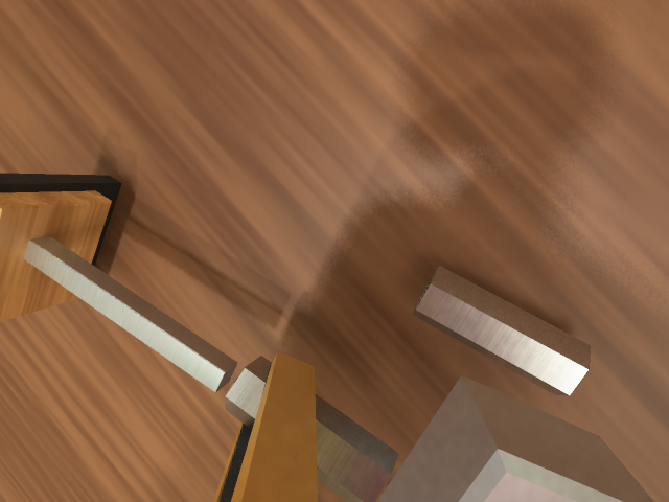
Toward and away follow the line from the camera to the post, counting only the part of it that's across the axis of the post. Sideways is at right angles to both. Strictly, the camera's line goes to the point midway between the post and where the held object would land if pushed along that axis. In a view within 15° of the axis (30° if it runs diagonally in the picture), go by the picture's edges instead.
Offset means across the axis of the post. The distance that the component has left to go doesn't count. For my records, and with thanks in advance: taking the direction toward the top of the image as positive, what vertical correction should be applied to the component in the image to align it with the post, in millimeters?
-1.3 mm
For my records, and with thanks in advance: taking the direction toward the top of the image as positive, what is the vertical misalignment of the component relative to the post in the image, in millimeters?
+1.3 mm
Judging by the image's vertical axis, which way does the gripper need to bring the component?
Down
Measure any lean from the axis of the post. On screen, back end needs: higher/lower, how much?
Higher, 2°
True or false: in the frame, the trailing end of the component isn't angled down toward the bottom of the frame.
False
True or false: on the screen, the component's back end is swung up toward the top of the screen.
False
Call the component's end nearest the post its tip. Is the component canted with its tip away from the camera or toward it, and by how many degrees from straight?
Tip away from the camera, 3°
